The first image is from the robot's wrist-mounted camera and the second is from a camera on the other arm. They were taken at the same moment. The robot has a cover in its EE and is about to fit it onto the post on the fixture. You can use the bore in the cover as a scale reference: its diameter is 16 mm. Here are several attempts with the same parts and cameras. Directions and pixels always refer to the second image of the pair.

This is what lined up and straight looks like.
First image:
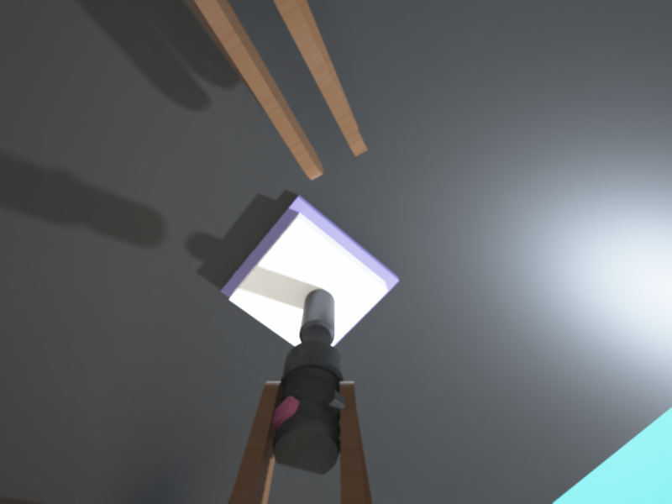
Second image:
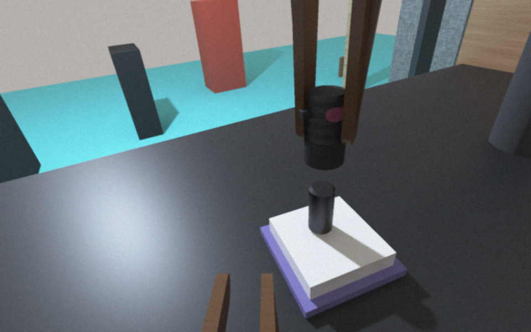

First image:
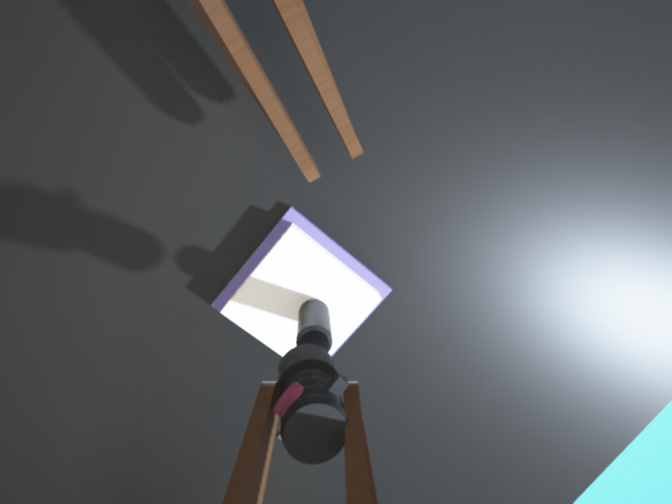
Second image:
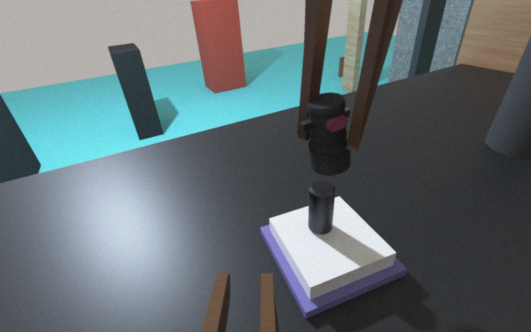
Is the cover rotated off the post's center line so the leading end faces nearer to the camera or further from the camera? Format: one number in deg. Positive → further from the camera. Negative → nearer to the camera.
5.8
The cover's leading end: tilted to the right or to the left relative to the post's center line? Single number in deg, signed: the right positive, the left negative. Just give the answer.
6.7
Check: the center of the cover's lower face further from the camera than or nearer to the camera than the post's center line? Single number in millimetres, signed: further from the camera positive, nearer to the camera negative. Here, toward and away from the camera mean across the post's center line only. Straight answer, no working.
2.5
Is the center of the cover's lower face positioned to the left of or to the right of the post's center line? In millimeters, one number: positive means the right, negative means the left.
3.9
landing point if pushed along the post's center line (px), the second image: (329, 184)
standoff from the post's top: 14.8 mm

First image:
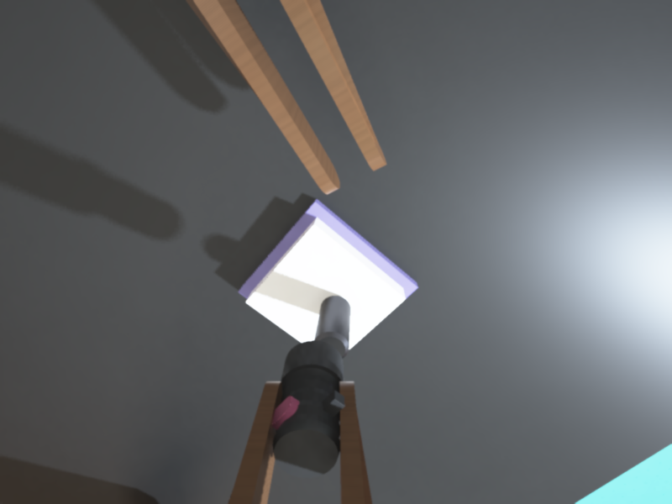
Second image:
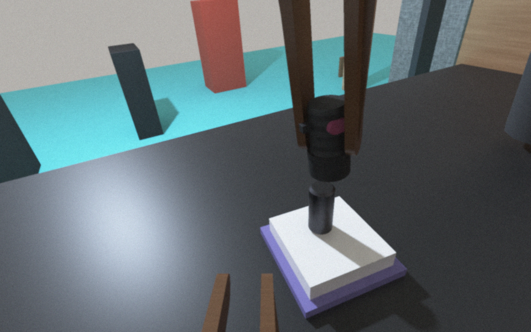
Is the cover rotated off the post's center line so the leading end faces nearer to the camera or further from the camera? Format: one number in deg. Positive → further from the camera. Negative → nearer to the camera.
2.5
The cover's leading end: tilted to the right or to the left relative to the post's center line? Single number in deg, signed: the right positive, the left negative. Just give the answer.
4.7
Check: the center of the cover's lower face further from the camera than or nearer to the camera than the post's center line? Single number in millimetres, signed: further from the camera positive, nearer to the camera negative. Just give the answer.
-6.3
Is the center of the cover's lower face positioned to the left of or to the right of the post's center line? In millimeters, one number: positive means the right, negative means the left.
3.3
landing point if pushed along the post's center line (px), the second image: (327, 193)
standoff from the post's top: 16.1 mm

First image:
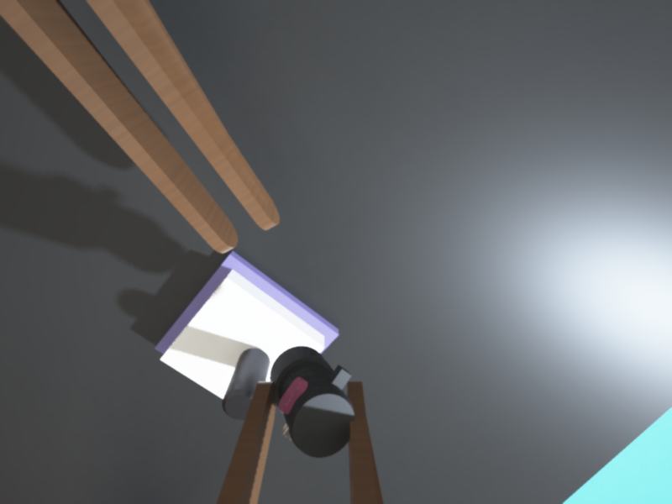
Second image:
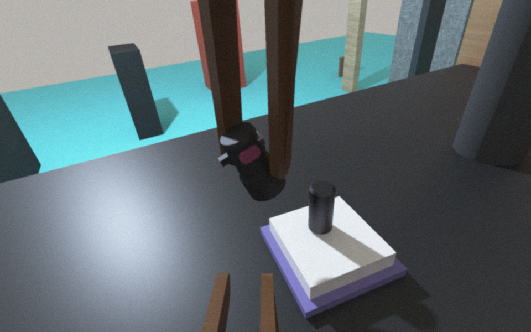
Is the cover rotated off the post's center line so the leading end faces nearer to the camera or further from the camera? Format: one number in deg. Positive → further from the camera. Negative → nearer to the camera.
8.3
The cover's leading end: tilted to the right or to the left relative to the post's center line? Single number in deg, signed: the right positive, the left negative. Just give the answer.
19.4
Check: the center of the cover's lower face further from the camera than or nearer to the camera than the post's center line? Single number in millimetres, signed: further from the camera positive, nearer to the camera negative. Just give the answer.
-8.6
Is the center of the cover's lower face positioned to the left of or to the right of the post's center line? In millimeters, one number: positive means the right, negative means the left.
-31.3
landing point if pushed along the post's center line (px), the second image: (268, 195)
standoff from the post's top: 6.5 mm
